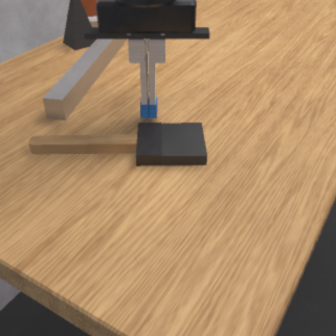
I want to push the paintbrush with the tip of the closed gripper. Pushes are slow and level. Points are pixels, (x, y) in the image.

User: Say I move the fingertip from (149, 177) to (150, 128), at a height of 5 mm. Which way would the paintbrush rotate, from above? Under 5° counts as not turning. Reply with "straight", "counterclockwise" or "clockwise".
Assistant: counterclockwise
